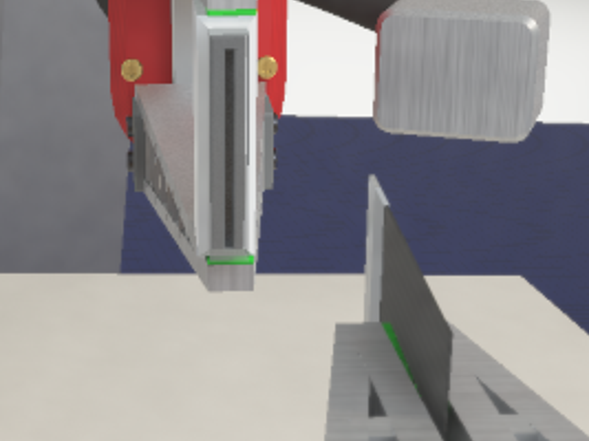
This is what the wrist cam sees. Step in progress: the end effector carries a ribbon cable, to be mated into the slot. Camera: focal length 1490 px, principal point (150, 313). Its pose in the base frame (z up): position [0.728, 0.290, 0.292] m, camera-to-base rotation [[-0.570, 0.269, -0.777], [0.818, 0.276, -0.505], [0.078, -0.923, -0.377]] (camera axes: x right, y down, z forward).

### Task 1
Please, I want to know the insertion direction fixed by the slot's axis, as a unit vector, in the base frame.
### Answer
[-0.82, -0.58, 0.00]
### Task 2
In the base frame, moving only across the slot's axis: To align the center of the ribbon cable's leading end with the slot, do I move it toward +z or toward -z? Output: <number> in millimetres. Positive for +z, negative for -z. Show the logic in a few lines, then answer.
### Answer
Move to the right ≈ -10.7 mm, along [-0.54, 0.76, 0.38]
Move further from the camera ≈ -3.7 mm, along [-0.22, 0.31, -0.93]
z: -10.7 × 0.38 + -3.7 × -0.93 = -0.6 mm
Answer: -0.6
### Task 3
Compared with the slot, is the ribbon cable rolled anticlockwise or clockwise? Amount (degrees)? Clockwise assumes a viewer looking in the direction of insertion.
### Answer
0°
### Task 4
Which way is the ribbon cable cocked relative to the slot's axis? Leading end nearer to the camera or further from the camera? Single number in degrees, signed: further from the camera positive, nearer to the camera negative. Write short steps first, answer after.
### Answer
If it were straight, the ribbon cable would be seen about 24° from end-on
It's seen about 24° from end-on
Its tail end leans 24 - 24 = 0°
Answer: 0
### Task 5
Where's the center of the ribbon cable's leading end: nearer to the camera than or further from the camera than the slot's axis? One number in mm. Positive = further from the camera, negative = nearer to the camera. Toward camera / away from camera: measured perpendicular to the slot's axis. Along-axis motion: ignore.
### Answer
3.7
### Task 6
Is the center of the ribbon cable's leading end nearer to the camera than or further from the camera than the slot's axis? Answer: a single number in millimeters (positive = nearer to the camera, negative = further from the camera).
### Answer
-3.7
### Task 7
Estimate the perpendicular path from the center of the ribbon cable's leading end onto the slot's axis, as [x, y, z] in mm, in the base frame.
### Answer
[6.6, -9.3, -0.6]
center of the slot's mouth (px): (229, 152)
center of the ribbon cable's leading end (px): (366, 302)
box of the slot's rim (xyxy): [224, 50, 234, 248]
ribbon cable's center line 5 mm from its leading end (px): (373, 320)
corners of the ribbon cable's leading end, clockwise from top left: (368, 181), (373, 181), (364, 415), (359, 415)
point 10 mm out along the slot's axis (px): (233, 172)
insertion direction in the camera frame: [-0.01, -0.38, 0.93]
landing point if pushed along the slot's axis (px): (309, 153)
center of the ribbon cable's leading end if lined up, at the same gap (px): (260, 299)
